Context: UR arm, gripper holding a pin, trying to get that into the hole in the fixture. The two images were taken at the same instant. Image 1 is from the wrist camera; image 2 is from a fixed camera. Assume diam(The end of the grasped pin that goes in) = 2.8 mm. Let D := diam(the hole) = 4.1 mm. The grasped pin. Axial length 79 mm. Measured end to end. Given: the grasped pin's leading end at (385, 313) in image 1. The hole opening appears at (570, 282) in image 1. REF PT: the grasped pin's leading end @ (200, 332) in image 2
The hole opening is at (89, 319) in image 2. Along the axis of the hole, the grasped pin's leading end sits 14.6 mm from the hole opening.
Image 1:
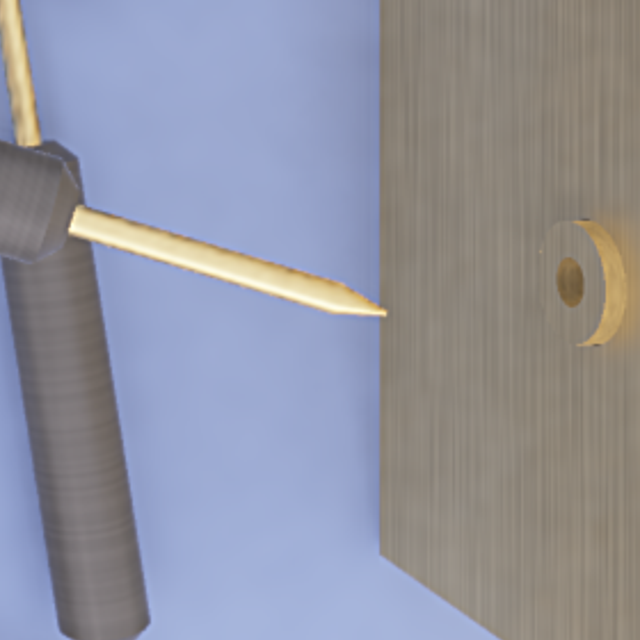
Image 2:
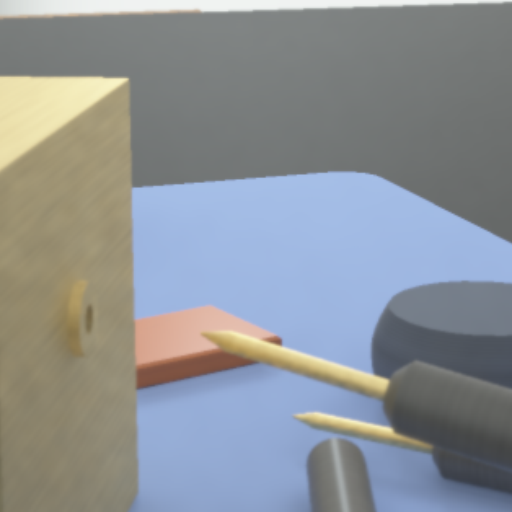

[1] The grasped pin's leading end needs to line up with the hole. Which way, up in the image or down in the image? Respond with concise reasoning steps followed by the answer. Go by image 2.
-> Tip at (200, 332), hole at (89, 319)
Gap along the axis ≈ 14.6 mm
Pushed straight in, it lands at (94, 328)
Its miss has a component of 8.7 px down in the image
Scale that way ≈ 7.49 px/mm
Offset = 8.7 / 7.49 = 1.2 mm
=> up
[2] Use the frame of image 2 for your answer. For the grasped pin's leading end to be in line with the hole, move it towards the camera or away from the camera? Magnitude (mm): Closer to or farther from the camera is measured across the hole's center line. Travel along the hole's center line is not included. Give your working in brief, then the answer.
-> Image 2: tip at (200, 332), hole at (89, 319)
Image 1: tip at (385, 313), hole at (570, 282)
Let g be the gap along the axis, d the offset away from image 2's camera, and s the offset downward in image 2
s ≈ 1.2 mm
In image 2 it looks 15.0 mm out along the axis: 0.97 g + 0.24 d = 15.0
In image 1 it looks 2.4 mm across the axis (down is positive): 0.89 d - 0.45 s = 2.4
Solving: g = 14.6 mm, d = 3.3 mm
=> towards, 3.3 mm
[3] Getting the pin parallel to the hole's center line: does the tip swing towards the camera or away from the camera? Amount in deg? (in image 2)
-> towards, 13 degrees
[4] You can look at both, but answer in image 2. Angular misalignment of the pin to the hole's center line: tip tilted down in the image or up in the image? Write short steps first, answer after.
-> Tip at (200, 332)
30 mm back along its center line: (413, 399)
If it were straight, that would be at (429, 343)
The difference has a component of 56.2 px down in the image
At about 7.92 px/mm, that's 56.2 / 7.92 = 7.1 mm
Its rear end leans asin(7.1 / 30) = 14° that way, so its tip points up in the image
=> up
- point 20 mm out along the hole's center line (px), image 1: (332, 284)
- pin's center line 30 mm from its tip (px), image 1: (35, 207)
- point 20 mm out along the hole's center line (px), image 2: (237, 325)
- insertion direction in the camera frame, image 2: [-0.98, -0.02, 0.21]
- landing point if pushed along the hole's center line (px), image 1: (556, 311)
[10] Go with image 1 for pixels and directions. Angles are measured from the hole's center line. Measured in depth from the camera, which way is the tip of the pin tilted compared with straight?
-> Toward the camera
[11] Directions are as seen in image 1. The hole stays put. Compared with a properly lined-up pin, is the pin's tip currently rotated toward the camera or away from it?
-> The tip is rotated 7° toward the camera.
